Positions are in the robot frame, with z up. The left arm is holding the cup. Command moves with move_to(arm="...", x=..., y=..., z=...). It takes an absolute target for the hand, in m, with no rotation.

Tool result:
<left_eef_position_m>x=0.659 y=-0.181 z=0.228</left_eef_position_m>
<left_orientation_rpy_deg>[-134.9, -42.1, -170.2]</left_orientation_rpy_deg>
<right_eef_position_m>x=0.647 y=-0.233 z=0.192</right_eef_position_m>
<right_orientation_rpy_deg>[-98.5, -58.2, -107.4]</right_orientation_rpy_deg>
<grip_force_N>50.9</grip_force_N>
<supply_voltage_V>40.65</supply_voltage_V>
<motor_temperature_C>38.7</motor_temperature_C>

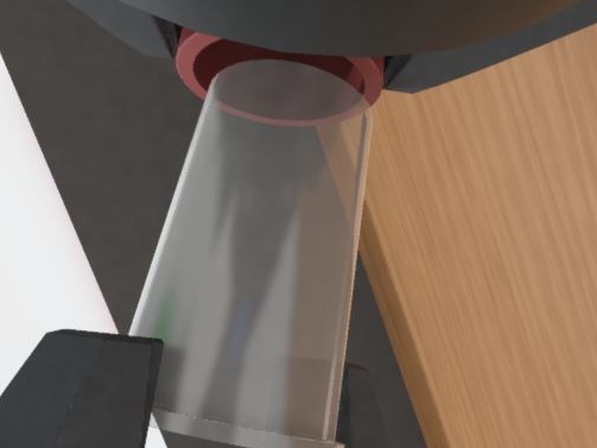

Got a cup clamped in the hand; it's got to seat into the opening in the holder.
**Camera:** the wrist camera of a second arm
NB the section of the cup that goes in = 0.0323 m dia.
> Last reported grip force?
50.9 N
